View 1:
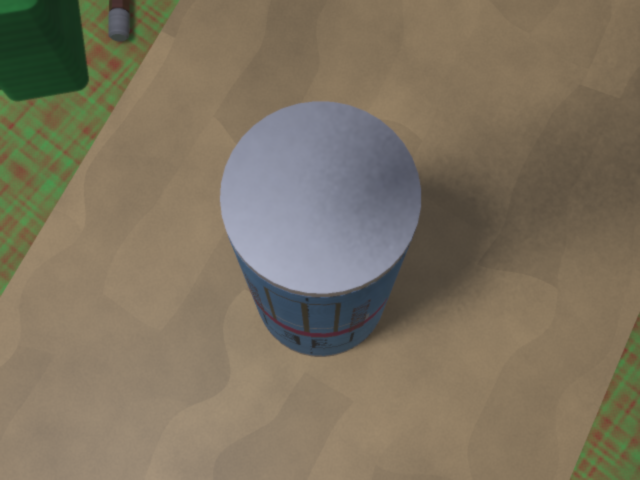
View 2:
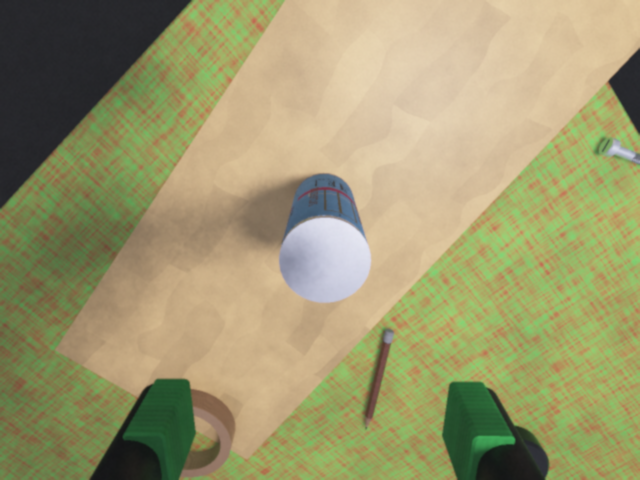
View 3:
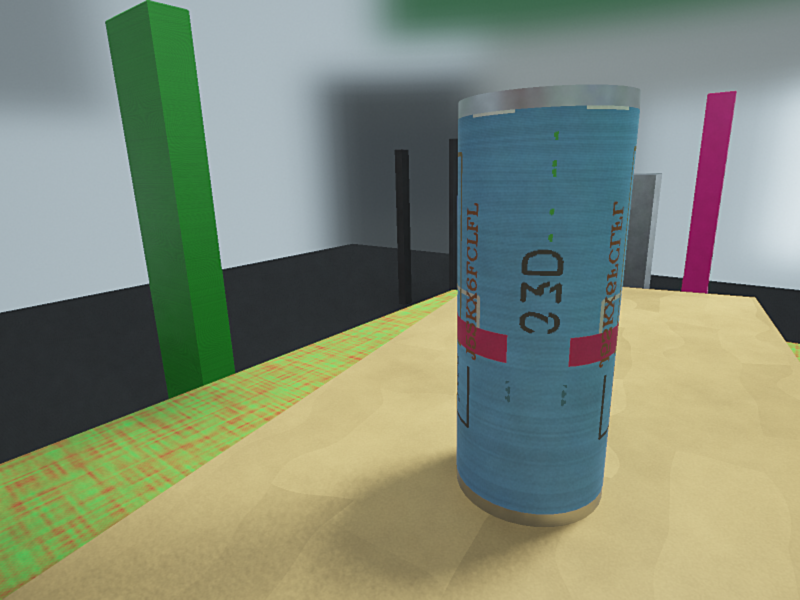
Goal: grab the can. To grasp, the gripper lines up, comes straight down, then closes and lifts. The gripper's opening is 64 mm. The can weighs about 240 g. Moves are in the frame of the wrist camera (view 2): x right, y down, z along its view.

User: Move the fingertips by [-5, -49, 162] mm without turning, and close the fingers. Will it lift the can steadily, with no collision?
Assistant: No

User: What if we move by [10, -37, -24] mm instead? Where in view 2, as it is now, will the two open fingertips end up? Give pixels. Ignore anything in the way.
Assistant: [206, 269] and [531, 272]
